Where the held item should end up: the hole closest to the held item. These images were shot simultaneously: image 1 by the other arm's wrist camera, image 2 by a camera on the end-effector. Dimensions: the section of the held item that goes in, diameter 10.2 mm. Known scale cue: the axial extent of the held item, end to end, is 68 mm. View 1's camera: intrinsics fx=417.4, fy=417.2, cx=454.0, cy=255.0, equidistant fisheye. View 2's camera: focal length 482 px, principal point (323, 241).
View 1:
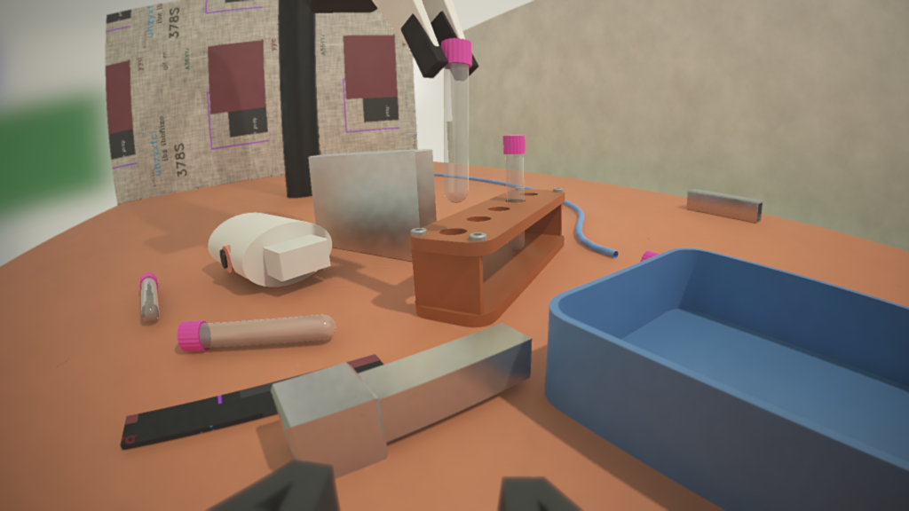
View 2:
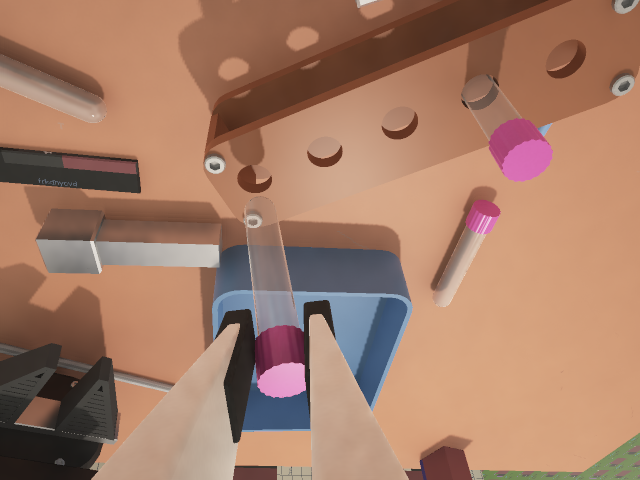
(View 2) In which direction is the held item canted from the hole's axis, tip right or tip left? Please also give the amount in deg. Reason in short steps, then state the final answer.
Tip at (258, 203)
50 mm back along its center line: (277, 319)
If it were straight, that would be at (255, 328)
The difference has a component of 21.1 px right
At about 4.06 px/mm, that's 21.1 / 4.06 = 5.2 mm
Its back end leans asin(5.2 / 50) = 6° that way, so its tip points left
Final answer: 6 degrees left
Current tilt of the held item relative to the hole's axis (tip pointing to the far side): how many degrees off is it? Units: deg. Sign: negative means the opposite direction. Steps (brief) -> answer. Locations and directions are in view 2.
Tip at (258, 203)
50 mm back along its center line: (277, 319)
If it were straight, that would be at (255, 328)
The difference has a component of 8.5 px to the near side
At about 2.49 px/mm, that's 8.5 / 2.49 = 3.4 mm
Its back end leans asin(3.4 / 50) = 4° that way, so its tip points to the far side
Final answer: 4
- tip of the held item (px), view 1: (456, 202)
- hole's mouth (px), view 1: (453, 231)
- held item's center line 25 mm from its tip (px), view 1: (456, 142)
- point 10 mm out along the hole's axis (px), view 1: (451, 208)
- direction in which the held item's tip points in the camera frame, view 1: [0.00, 0.98, 0.18]
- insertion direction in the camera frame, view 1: [0.05, 0.95, 0.29]
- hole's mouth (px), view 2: (254, 179)
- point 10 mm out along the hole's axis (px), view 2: (253, 197)
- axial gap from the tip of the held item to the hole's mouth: 12.1 mm
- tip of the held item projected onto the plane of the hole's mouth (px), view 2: (259, 181)
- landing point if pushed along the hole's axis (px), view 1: (457, 231)
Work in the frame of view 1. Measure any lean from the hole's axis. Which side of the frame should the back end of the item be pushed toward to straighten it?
Left
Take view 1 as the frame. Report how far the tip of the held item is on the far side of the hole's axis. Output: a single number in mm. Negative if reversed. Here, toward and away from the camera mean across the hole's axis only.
0.3
